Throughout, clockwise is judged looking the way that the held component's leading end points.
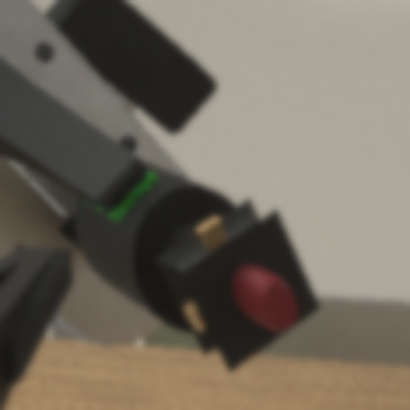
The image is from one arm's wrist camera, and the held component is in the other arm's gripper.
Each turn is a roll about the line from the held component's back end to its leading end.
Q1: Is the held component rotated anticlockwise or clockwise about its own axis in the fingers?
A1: Anticlockwise
